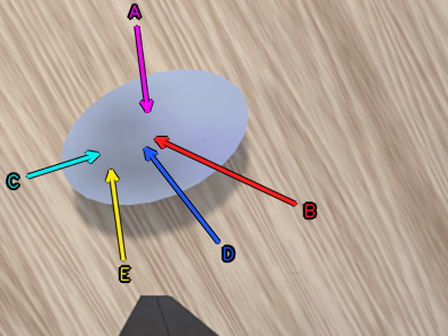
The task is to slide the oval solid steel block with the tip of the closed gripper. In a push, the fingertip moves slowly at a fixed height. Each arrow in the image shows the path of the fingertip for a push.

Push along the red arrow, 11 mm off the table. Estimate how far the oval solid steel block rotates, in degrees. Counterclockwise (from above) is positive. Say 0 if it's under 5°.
0
